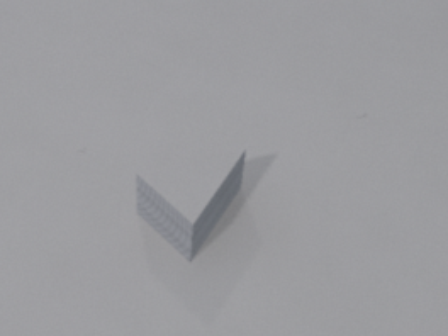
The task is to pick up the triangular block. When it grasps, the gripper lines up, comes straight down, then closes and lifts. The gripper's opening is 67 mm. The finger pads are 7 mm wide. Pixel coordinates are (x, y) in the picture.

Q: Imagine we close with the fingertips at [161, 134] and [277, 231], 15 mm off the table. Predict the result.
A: It's held firmly, and lifts cleanly.
